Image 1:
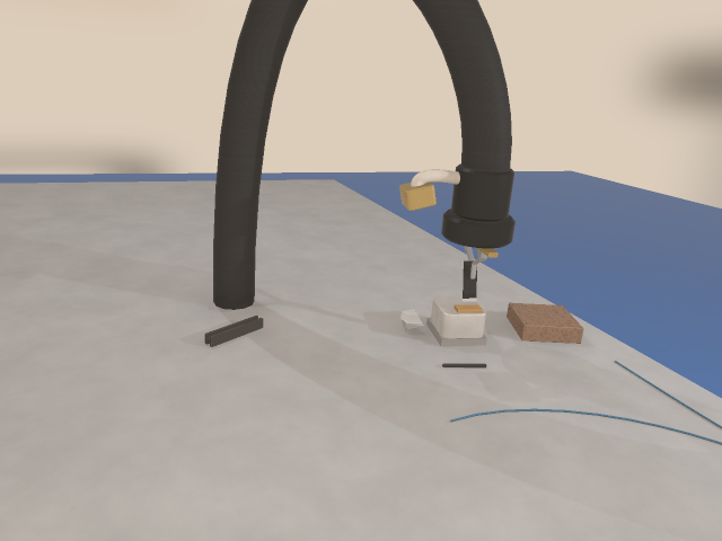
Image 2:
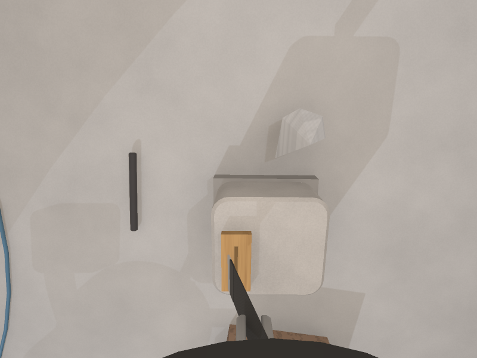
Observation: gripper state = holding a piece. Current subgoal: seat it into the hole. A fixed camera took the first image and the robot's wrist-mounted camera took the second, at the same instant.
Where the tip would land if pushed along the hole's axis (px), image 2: [229, 261]
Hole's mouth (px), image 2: [236, 263]
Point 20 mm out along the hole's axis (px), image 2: [235, 289]
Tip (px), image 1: [469, 301]
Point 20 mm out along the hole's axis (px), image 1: [470, 291]
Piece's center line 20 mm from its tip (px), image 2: [240, 299]
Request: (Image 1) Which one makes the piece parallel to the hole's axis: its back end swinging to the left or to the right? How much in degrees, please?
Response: Right, 6°
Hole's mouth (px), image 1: [468, 307]
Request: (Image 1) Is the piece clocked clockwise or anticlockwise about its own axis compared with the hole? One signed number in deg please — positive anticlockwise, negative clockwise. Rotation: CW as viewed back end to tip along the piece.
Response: 0
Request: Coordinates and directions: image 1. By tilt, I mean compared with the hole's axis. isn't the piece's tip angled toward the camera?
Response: yes
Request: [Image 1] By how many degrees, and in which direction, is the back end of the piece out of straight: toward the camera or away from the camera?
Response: 15°, away from the camera
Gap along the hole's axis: 8.8 mm
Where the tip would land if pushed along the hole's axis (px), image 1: [468, 308]
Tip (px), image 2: [228, 271]
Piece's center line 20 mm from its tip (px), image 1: [469, 285]
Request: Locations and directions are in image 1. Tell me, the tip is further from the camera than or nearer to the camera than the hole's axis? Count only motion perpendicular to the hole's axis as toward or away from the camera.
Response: Nearer
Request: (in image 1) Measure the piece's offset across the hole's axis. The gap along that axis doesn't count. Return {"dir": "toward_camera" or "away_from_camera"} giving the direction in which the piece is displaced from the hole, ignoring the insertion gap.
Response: {"dir": "toward_camera"}
